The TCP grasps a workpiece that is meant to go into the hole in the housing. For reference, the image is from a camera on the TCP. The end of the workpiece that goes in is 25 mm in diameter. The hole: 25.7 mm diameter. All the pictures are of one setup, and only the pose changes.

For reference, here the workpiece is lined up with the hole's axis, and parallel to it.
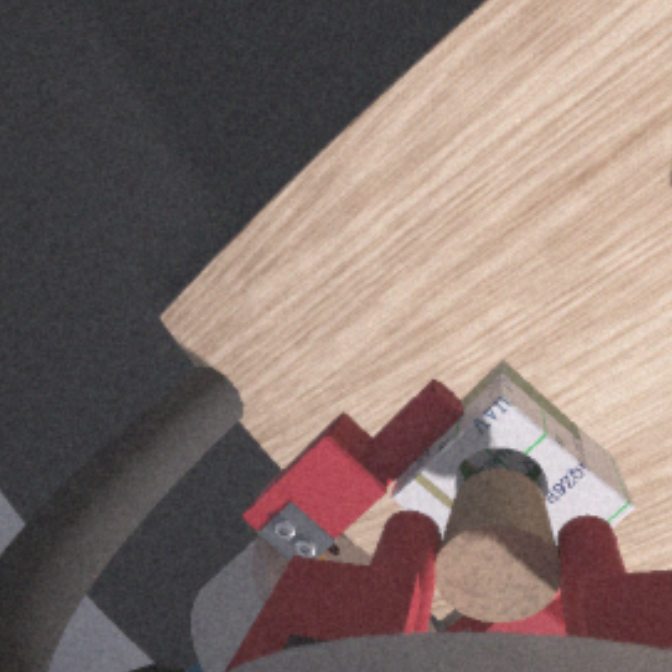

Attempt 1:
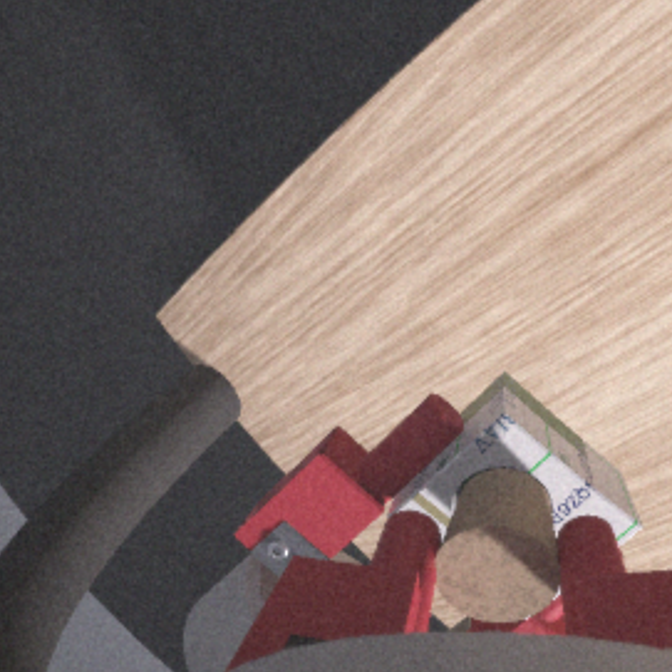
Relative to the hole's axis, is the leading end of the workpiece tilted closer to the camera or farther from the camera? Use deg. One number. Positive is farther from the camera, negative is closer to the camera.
0
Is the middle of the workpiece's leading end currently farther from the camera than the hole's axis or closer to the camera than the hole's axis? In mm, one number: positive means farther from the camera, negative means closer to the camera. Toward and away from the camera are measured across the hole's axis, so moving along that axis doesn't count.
-1.8

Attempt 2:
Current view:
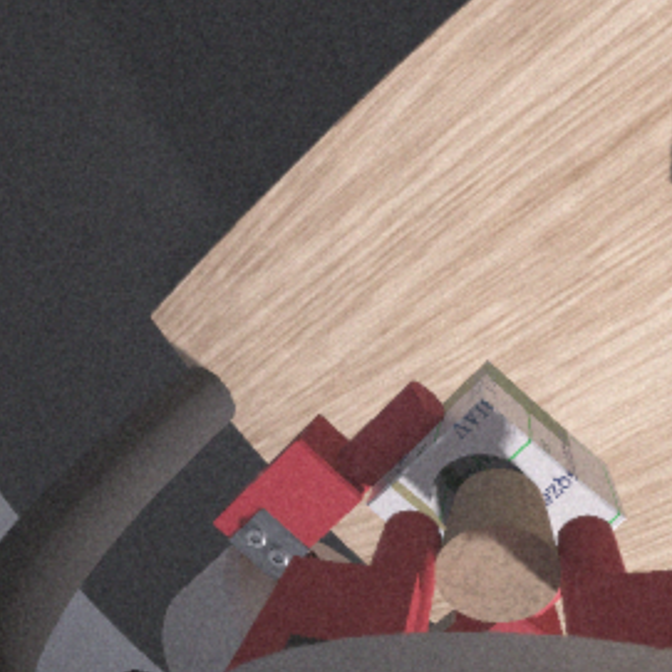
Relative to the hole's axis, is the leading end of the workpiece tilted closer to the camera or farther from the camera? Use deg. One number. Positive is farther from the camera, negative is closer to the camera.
0
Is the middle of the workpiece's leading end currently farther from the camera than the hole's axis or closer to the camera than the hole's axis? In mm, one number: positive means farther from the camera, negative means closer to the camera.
2.5

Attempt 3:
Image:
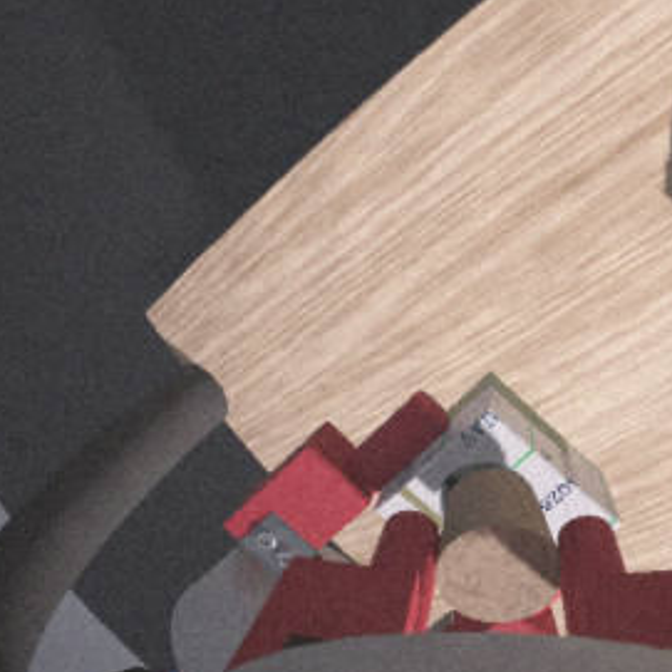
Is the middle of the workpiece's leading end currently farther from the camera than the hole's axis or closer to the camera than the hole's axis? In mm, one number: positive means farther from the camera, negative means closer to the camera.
-2.6

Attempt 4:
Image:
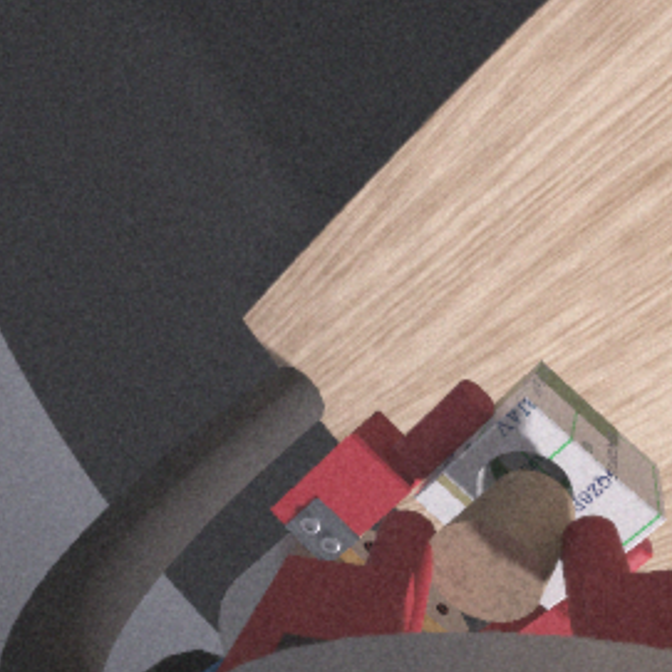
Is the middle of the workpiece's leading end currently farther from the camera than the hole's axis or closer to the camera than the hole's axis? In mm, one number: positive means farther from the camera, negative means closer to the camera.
1.1

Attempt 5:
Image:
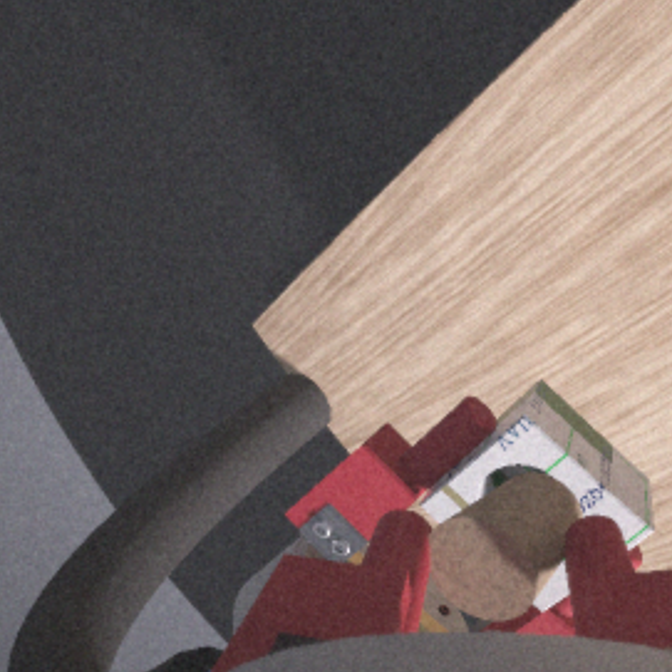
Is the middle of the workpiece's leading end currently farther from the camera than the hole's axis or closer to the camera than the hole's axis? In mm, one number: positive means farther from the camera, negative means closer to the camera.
-7.8

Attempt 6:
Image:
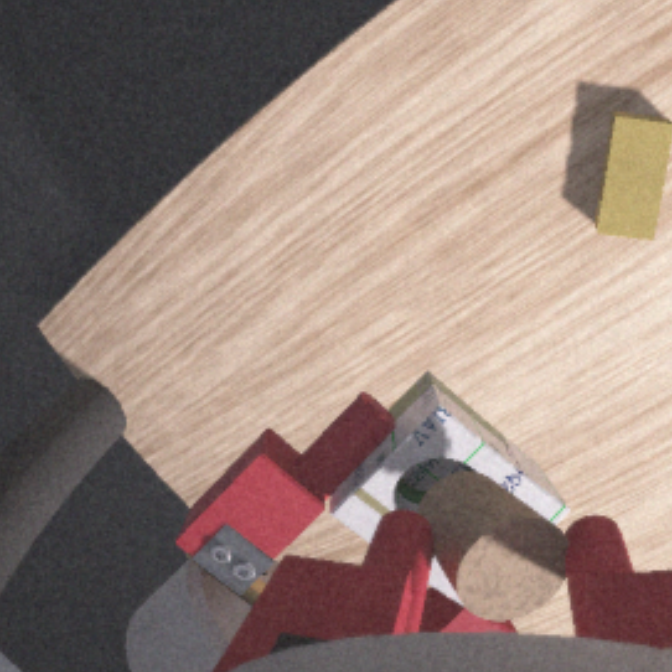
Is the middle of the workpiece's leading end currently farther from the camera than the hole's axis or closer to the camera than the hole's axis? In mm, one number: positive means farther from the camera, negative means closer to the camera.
-1.6

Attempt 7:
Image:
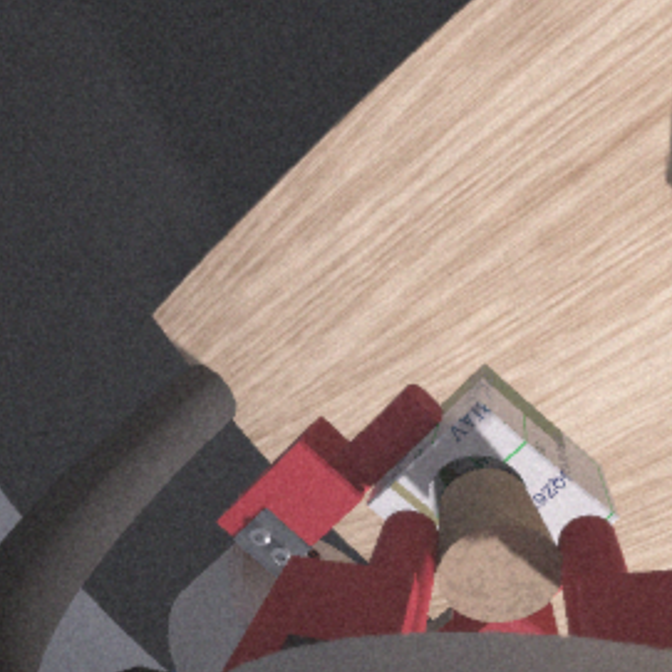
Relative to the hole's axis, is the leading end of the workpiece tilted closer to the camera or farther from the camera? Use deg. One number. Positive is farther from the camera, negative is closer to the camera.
1
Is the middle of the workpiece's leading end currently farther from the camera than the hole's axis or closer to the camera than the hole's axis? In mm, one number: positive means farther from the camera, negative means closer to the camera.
0.2
